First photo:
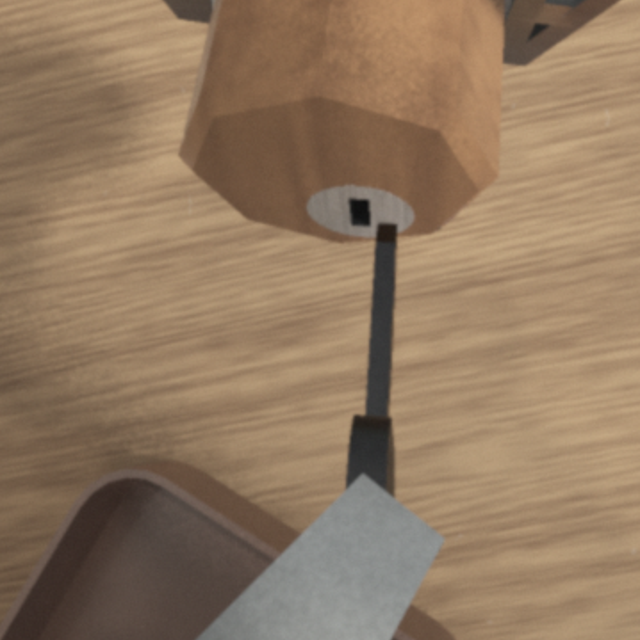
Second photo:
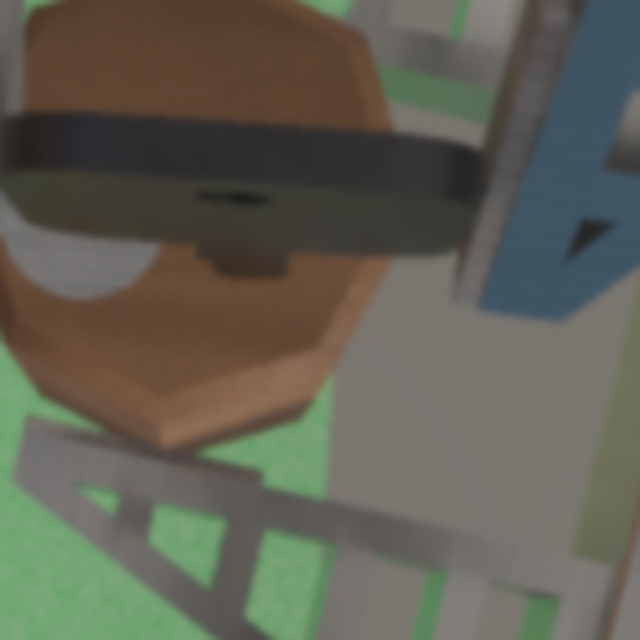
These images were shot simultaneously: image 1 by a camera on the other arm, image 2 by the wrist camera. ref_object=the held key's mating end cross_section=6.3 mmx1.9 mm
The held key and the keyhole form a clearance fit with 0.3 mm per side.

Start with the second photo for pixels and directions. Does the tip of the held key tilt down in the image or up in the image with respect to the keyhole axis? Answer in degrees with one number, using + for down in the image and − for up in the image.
-2

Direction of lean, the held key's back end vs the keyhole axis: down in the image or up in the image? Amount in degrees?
down, 2°
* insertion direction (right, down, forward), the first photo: [0.14, -0.87, 0.46]

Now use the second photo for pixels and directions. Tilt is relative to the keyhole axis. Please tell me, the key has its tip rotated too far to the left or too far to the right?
Too far to the right.
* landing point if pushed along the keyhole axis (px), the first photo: (394, 160)

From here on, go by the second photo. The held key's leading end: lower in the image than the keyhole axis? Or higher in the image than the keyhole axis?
lower

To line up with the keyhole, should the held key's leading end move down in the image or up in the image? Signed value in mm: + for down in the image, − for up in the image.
-5.1
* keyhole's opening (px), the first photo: (360, 212)
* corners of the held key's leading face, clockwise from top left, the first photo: (377, 223), (397, 223), (397, 231), (378, 231)
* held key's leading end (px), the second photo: (242, 265)
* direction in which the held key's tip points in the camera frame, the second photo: [0.08, -0.07, 0.99]
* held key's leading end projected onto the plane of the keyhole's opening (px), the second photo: (240, 282)
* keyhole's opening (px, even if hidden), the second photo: (83, 214)
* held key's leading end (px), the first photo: (387, 227)
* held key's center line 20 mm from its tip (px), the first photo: (376, 434)

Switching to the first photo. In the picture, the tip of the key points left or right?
left

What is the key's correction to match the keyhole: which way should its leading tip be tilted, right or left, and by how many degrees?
Right, 3 degrees
